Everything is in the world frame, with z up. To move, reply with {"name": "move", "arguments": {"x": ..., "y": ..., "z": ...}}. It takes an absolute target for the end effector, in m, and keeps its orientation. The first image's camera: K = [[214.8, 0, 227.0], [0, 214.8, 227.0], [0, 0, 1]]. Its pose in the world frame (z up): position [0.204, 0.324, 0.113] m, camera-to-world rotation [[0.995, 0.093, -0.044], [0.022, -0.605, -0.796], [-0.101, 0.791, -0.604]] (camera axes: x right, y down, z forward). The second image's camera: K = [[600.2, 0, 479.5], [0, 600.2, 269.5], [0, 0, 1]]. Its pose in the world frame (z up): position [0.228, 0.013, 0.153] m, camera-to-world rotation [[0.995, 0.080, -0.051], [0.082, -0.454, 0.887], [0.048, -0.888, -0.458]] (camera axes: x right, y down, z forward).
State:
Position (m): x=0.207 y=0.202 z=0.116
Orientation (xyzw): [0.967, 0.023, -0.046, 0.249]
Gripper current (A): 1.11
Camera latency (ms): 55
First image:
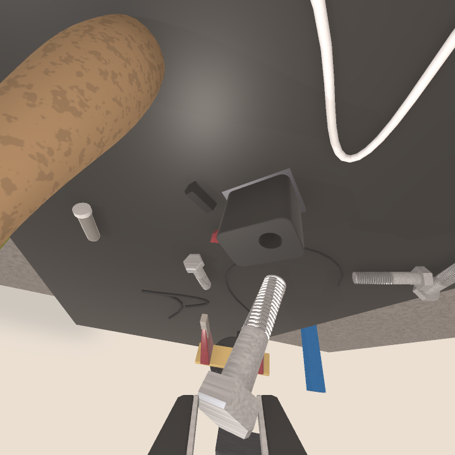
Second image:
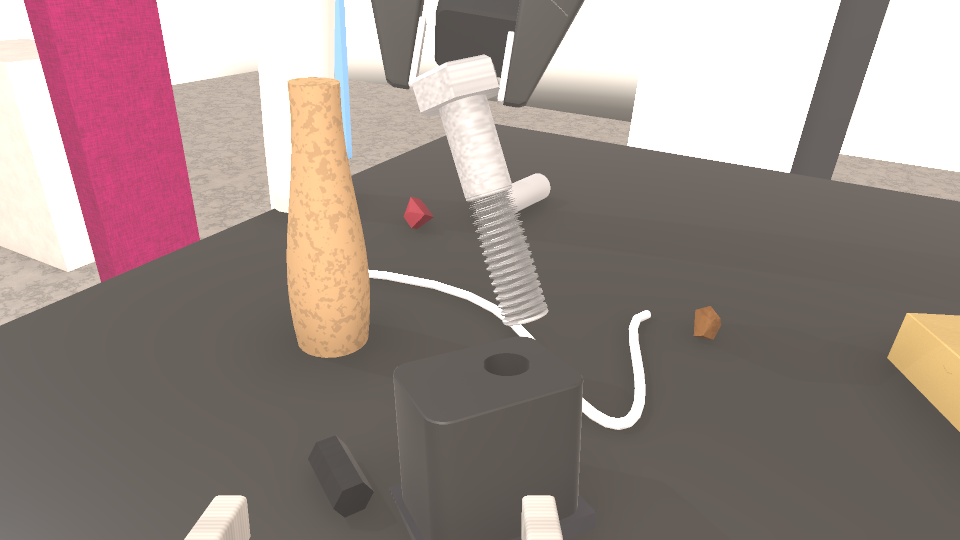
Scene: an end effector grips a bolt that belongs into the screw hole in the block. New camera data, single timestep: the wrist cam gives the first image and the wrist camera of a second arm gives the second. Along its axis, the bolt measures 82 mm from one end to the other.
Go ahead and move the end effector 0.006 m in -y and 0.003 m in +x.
{"name": "move", "arguments": {"x": 0.210, "y": 0.196, "z": 0.116}}

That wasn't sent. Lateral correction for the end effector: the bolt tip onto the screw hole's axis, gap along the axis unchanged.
{"name": "move", "arguments": {"x": 0.200, "y": 0.217, "z": 0.114}}
